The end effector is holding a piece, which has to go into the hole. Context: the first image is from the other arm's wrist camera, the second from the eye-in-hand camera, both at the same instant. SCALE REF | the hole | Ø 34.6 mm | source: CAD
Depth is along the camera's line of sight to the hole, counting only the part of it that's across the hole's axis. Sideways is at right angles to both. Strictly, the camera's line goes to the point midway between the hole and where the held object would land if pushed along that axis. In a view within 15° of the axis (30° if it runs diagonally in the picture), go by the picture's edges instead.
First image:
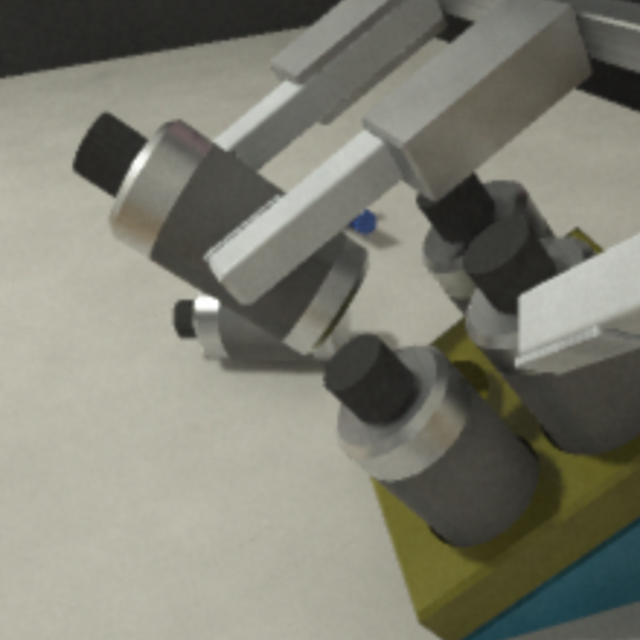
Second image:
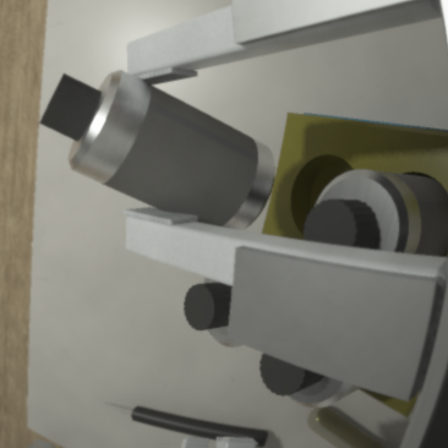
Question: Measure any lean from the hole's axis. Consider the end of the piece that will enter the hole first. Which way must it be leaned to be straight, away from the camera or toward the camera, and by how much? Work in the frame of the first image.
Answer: Away from the camera, 18°
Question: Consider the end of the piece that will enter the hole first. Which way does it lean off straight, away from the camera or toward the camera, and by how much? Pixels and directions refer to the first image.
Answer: Toward the camera, 18°
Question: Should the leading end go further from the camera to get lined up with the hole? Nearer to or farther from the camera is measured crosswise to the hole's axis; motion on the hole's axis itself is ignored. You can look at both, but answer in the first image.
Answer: No
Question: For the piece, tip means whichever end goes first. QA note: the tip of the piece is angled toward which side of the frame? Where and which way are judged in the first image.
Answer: Right
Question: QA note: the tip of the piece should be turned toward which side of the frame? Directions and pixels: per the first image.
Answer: Left
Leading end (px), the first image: [340, 306]
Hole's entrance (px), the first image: [438, 406]
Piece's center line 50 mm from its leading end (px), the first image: [162, 189]
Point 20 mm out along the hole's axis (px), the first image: [399, 365]
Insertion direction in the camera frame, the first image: [0.56, 0.53, 0.64]
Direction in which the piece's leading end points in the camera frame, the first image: [0.81, 0.49, 0.34]
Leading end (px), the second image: [246, 191]
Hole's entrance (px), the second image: [323, 198]
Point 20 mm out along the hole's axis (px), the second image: [293, 197]
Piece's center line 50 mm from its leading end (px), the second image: [107, 125]
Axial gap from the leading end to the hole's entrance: 44.6 mm
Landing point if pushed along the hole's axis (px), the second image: [323, 195]
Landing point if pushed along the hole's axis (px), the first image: [436, 405]
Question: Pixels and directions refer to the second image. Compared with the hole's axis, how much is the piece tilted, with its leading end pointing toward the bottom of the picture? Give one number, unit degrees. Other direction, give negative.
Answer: 18
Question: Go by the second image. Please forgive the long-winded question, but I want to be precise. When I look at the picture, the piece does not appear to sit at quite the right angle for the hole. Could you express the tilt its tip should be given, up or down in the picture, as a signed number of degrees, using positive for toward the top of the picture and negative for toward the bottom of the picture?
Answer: +18°
